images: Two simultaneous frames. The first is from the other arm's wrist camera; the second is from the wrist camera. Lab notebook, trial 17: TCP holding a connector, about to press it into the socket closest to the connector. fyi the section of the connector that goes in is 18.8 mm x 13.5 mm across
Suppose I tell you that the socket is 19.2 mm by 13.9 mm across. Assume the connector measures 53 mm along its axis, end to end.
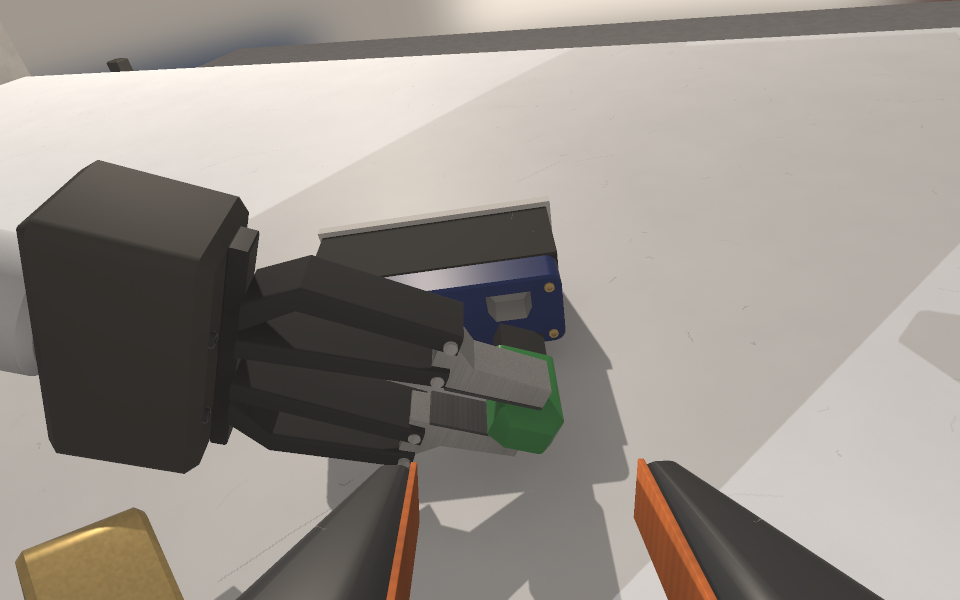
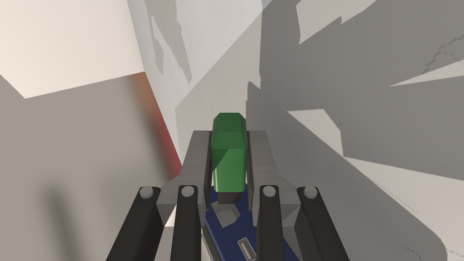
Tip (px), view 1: (515, 339)
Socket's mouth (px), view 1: (509, 307)
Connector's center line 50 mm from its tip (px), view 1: (526, 435)
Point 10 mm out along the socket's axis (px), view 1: (511, 321)
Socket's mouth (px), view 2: (226, 210)
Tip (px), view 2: (229, 191)
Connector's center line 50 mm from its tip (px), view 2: (229, 126)
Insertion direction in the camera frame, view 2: [0.04, 0.77, 0.64]
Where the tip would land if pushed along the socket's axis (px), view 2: (231, 207)
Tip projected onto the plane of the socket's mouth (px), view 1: (512, 314)
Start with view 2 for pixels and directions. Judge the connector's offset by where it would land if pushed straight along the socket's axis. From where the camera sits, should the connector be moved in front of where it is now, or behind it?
in front
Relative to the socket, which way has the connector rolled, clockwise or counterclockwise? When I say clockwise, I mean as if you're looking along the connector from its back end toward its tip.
Clockwise
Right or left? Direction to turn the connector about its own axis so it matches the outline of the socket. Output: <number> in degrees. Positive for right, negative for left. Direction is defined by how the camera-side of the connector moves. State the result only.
27
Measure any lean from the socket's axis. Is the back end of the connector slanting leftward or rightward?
It slants rightward.
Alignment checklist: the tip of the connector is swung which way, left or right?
left
